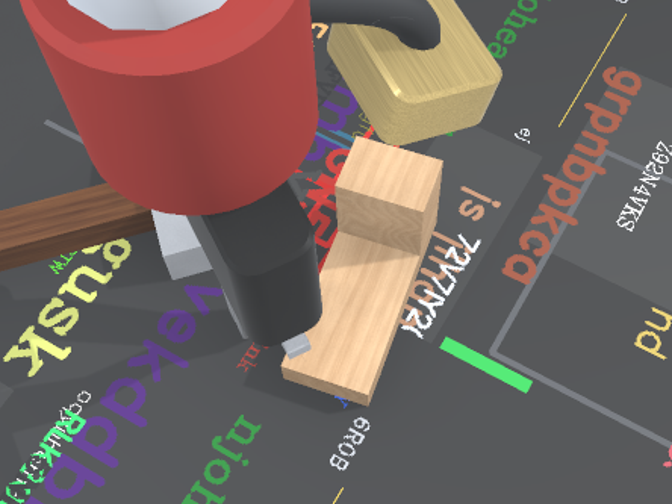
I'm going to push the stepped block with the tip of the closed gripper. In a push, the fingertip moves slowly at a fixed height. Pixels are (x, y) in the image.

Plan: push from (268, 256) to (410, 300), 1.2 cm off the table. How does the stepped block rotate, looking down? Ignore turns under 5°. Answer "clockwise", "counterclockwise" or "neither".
counterclockwise

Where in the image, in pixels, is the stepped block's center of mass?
(373, 250)

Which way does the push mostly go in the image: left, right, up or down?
right
